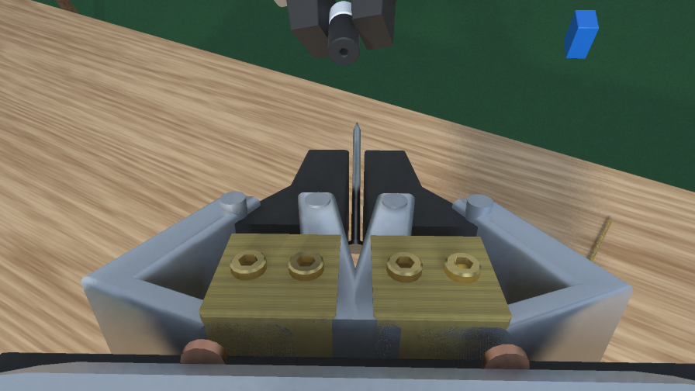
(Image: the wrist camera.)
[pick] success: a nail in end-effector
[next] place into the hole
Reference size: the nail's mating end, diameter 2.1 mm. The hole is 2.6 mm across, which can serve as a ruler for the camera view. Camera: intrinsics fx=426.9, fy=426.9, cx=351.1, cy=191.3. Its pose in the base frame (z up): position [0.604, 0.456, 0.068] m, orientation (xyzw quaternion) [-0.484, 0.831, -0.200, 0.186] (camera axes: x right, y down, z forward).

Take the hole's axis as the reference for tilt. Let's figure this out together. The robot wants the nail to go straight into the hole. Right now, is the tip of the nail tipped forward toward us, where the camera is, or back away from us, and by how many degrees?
Forward toward us, 2 degrees.

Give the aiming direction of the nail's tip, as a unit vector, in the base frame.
[0.88, -0.47, -0.10]

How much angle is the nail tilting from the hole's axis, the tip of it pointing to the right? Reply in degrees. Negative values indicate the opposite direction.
2

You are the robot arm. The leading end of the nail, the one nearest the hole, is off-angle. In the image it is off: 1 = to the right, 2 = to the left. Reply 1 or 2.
1

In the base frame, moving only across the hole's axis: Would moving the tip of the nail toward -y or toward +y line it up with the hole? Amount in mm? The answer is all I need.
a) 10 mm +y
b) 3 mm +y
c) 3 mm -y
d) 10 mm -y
b

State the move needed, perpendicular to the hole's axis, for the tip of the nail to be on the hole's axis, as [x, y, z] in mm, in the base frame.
[1.7, 3.1, 1.3]

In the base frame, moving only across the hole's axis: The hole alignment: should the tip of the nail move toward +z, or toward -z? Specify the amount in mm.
1 mm +z

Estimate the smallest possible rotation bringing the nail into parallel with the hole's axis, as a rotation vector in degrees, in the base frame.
[1, 1, 2]

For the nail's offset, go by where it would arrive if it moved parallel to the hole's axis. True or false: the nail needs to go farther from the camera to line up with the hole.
False

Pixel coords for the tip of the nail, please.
(357, 122)

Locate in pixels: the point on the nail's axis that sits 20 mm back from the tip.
(356, 179)

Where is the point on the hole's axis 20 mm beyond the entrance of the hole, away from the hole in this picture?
(343, 92)

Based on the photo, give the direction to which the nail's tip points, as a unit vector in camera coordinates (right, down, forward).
[0.02, -0.80, 0.60]

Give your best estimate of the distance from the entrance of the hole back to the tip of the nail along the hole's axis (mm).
32

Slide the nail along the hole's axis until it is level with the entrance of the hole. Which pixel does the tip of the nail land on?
(355, 55)
